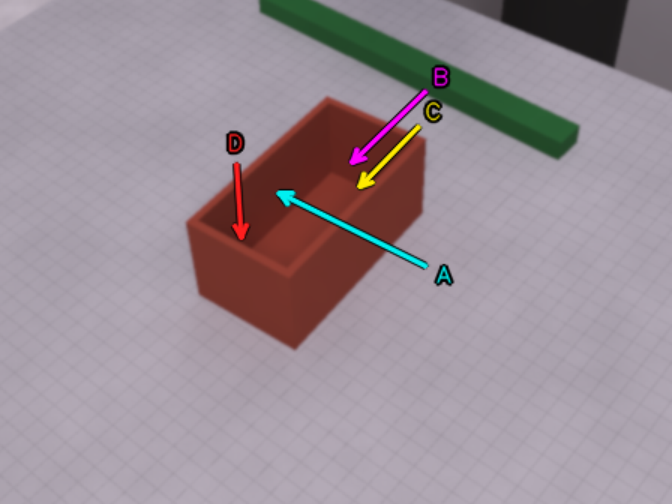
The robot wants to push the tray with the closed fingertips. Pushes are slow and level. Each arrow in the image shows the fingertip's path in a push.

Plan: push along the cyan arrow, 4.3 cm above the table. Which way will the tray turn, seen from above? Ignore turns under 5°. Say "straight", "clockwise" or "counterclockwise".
clockwise
